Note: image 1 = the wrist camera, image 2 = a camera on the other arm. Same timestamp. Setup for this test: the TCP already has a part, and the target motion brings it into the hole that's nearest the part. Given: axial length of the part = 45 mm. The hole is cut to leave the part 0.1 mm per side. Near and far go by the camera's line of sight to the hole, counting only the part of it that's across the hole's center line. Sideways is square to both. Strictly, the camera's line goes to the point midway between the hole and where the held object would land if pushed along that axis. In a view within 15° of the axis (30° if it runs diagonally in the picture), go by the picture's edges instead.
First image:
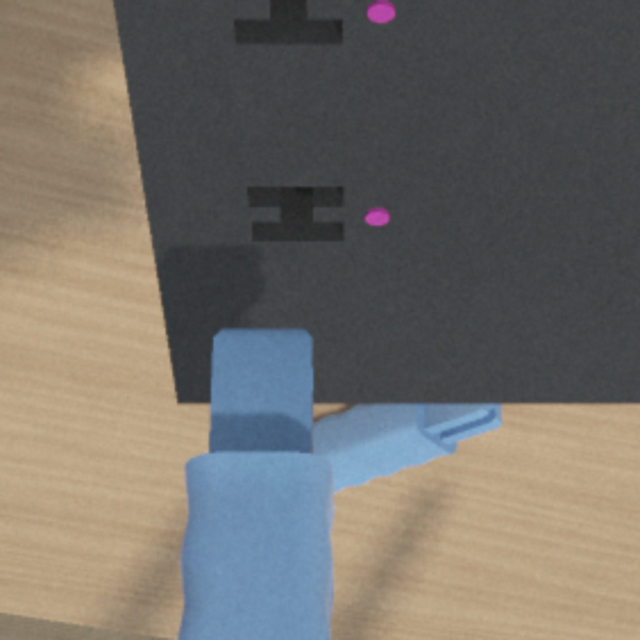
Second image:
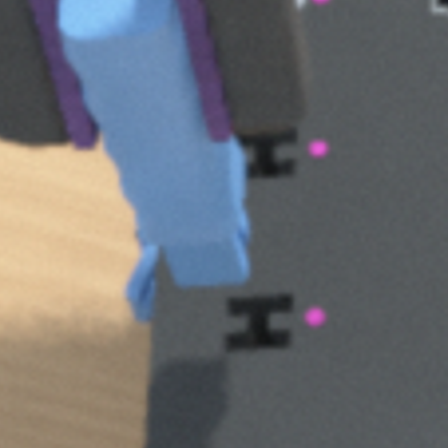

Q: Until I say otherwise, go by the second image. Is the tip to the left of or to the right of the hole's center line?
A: left
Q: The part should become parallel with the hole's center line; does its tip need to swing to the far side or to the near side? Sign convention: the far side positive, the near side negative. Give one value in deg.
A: -2
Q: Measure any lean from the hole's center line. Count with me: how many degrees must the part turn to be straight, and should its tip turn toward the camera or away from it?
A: 2 degrees, toward the camera.
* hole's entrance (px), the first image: [296, 214]
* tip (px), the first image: [264, 349]
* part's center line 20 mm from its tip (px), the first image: [258, 581]
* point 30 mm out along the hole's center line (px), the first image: [290, 539]
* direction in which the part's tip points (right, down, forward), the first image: [0.00, -0.86, 0.52]
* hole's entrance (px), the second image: [258, 322]
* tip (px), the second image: [215, 260]
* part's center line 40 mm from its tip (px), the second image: [129, 22]
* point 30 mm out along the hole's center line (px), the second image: [204, 159]
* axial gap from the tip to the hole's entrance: 13.0 mm
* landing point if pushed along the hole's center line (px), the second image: [238, 327]
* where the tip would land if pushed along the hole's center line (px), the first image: [268, 217]
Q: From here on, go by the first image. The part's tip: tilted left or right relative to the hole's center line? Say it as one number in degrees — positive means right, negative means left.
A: 0
